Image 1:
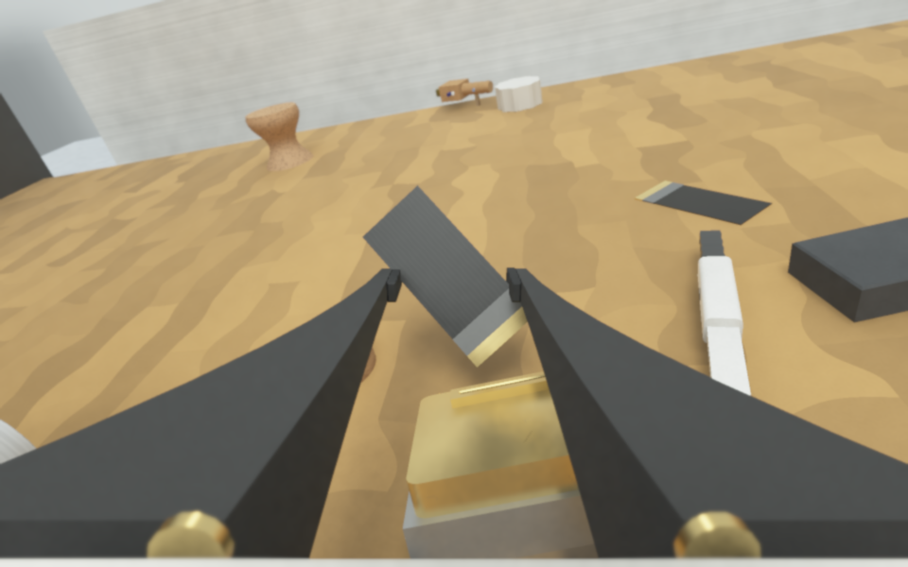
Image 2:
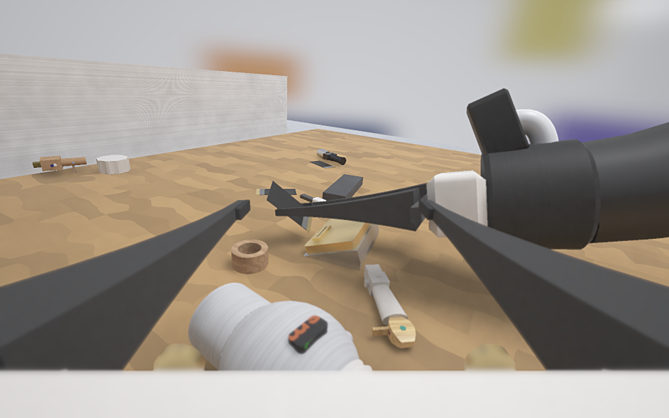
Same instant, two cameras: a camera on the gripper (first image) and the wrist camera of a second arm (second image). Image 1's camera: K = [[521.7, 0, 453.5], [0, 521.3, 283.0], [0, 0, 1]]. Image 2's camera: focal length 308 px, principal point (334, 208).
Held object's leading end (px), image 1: (506, 340)
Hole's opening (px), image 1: (502, 384)
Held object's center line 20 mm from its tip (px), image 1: (457, 286)
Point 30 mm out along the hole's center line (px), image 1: (478, 270)
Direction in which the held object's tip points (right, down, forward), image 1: [0.66, 0.74, -0.14]
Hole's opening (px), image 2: (321, 231)
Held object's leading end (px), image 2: (311, 222)
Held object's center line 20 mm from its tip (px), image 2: (295, 210)
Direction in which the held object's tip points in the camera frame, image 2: [0.63, 0.55, 0.54]
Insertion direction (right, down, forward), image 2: [0.27, 0.93, 0.25]
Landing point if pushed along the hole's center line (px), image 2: (313, 231)
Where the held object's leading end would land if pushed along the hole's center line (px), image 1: (512, 369)

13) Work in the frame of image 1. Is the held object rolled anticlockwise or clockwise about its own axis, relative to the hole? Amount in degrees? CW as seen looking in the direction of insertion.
0°

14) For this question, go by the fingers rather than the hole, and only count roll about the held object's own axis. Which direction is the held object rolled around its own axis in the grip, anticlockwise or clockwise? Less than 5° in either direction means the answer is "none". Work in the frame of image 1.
Clockwise

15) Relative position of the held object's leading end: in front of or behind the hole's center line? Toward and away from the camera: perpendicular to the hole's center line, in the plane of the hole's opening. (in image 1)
Behind

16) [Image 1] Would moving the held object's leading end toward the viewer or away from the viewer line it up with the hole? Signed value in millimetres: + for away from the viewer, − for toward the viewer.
-9.5

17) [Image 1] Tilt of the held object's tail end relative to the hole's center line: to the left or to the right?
Left

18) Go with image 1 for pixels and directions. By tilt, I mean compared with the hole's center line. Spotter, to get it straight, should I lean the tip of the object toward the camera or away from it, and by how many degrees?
Away from the camera, 17°

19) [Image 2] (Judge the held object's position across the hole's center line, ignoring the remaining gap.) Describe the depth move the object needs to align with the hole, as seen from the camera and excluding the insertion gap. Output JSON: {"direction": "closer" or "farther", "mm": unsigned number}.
{"direction": "closer", "mm": 7.7}

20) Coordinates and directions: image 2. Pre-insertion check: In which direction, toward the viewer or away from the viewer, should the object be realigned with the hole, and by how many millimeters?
Toward the viewer, 7.7 mm
